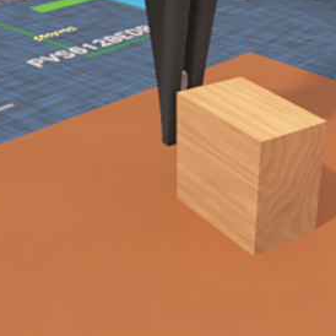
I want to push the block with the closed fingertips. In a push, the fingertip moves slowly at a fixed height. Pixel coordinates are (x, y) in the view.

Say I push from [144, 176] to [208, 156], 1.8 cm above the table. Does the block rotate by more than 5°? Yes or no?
Yes
